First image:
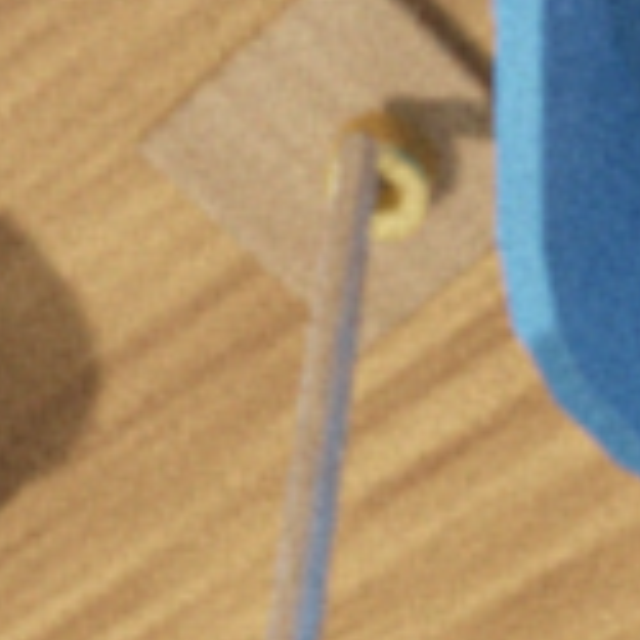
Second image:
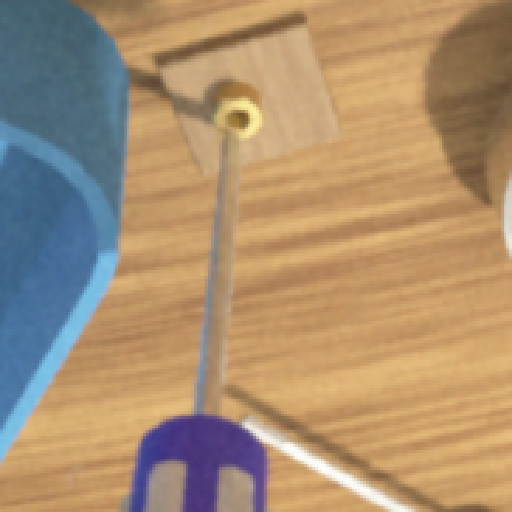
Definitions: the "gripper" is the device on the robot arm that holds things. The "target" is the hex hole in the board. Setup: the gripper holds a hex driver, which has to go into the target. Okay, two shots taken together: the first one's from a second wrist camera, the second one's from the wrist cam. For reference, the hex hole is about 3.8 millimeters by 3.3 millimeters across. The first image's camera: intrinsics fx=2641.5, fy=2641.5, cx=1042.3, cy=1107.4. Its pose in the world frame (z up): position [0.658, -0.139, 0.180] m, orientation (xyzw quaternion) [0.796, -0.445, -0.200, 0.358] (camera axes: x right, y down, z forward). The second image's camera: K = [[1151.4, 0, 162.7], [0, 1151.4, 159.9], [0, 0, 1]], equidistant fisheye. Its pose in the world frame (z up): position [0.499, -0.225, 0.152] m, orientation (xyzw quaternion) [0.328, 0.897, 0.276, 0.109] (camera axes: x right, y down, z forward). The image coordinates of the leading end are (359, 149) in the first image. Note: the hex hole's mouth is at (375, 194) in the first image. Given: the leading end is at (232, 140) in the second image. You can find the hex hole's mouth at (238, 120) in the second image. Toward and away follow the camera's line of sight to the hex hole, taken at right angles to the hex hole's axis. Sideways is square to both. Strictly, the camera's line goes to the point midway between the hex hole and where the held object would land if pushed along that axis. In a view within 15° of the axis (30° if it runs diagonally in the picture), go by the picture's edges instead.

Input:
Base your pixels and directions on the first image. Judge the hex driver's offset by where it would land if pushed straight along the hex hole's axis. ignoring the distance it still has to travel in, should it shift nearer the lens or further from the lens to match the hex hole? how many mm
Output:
further from the lens, 3.0 mm
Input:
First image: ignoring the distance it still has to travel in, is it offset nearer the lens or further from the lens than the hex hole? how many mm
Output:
nearer the lens, 3.0 mm
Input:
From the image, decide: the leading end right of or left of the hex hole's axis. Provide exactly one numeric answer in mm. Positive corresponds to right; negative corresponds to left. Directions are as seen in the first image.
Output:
-1.9
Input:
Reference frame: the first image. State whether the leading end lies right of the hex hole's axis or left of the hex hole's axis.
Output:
Left
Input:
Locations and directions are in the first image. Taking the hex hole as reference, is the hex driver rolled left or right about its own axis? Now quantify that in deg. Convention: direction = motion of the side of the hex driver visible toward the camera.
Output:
Hard to tell from this view: probably between 6° left and 25° right. A closer look or another angle would help.
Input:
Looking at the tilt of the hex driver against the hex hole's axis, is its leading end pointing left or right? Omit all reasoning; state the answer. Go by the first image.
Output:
Left
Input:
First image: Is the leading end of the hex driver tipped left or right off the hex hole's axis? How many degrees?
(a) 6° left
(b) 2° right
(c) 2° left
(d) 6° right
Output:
a
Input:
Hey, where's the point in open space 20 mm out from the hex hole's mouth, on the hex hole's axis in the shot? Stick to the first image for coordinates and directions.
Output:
(324, 353)
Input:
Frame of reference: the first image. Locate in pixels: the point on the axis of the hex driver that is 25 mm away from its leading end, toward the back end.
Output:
(332, 359)
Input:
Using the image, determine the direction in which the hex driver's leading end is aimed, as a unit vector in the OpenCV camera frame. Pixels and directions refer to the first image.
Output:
[-0.09, -0.76, 0.64]
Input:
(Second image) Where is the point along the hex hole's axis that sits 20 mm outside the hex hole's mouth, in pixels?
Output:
(243, 200)
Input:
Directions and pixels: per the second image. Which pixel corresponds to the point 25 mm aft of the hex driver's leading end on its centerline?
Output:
(223, 236)
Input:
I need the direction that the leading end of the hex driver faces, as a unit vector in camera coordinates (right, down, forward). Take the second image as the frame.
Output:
[0.10, -0.52, 0.85]
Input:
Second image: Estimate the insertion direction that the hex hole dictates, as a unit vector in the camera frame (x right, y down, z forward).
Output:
[0.02, -0.57, 0.82]
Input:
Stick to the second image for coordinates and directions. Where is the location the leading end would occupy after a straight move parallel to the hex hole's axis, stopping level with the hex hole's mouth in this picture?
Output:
(232, 139)
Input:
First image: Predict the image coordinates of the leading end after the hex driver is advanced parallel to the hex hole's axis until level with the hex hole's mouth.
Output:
(360, 147)
